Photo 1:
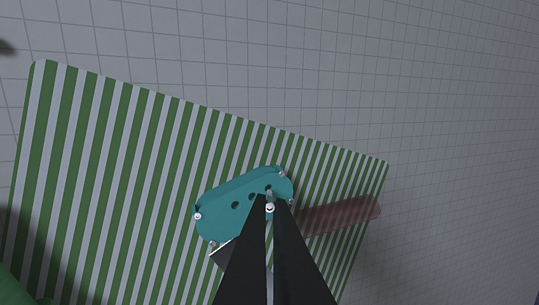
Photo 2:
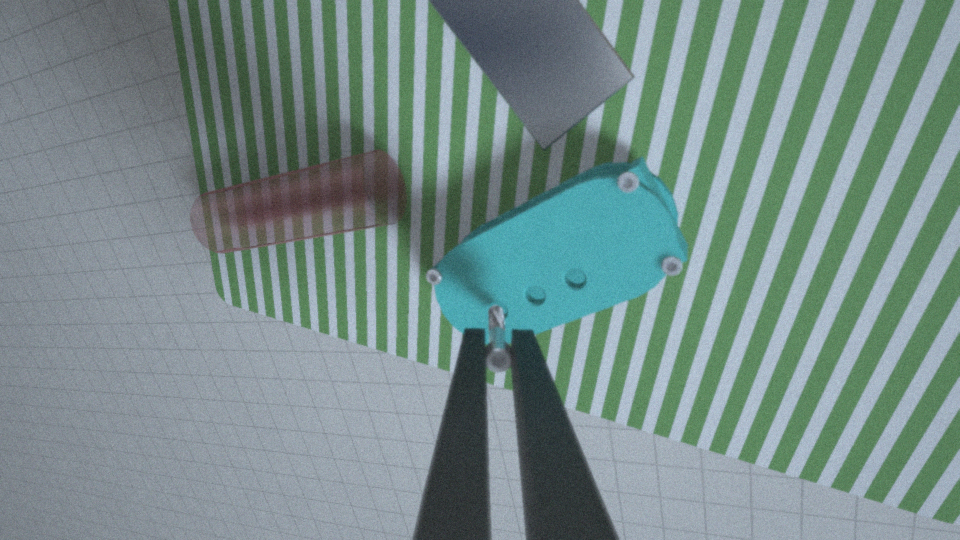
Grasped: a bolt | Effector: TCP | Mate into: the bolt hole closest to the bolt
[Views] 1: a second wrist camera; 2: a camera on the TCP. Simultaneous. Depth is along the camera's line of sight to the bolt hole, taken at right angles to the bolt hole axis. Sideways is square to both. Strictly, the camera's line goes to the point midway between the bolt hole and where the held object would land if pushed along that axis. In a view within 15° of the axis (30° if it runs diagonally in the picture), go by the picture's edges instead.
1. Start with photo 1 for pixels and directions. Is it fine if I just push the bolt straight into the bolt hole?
No. Tilt the bolt's tail end 14° right and 16° away from the camera, pivoting on its leading end. Move the bolt 2 mm right and 1 mm towards the camera. Then slide it straight in.
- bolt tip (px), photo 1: [269, 192]
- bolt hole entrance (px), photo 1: [269, 188]
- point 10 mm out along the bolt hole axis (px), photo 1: [273, 193]
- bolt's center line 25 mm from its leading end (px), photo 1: [269, 205]
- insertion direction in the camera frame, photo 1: [-0.35, -0.21, 0.91]
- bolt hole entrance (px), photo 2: [497, 310]
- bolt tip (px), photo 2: [495, 311]
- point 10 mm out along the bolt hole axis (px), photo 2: [487, 325]
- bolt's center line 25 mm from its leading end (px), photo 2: [498, 353]
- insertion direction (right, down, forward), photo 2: [0.35, -0.39, 0.85]
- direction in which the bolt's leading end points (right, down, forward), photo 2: [0.00, -0.39, 0.92]
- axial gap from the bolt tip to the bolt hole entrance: 3 mm
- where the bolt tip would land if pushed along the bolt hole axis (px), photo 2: [498, 306]
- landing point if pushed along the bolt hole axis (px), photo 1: [268, 190]
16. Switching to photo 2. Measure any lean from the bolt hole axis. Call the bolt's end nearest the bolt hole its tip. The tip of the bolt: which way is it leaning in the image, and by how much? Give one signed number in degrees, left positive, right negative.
17°
